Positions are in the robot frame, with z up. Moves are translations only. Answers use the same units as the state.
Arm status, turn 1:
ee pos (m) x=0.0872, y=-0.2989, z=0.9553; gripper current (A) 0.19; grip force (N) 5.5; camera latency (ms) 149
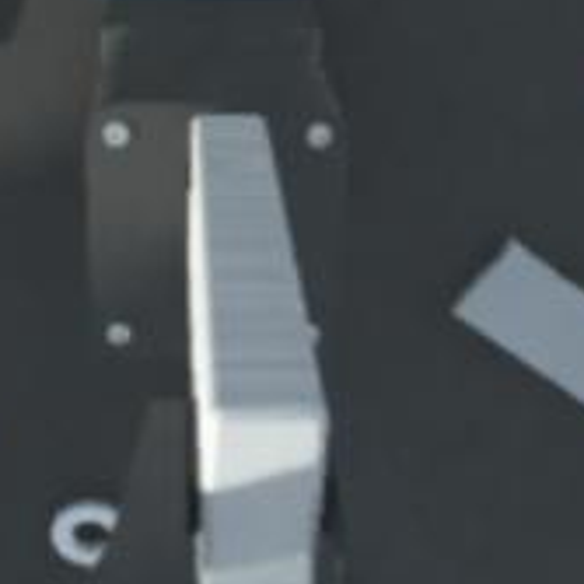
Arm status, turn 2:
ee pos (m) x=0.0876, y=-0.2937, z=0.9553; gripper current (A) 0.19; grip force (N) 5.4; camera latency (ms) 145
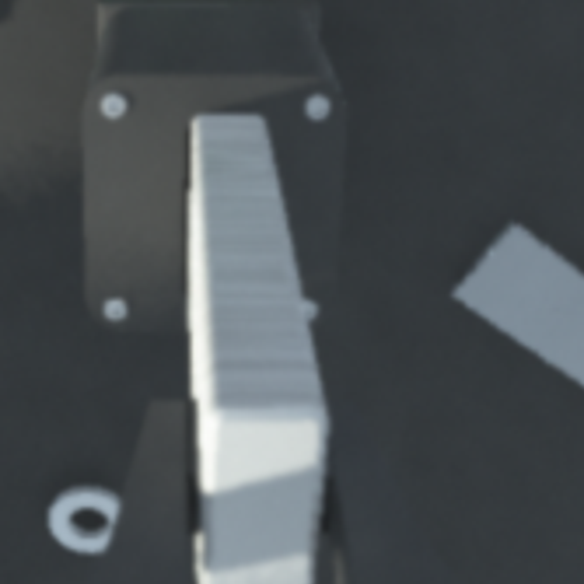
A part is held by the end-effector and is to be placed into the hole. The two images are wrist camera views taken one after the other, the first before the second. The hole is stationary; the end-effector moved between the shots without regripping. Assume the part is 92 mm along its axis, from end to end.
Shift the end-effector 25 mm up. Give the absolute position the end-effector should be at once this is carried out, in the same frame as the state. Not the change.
x=0.0876, y=-0.2937, z=0.9803

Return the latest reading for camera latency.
145 ms

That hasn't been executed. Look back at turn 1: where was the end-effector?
x=0.0872, y=-0.2989, z=0.9553
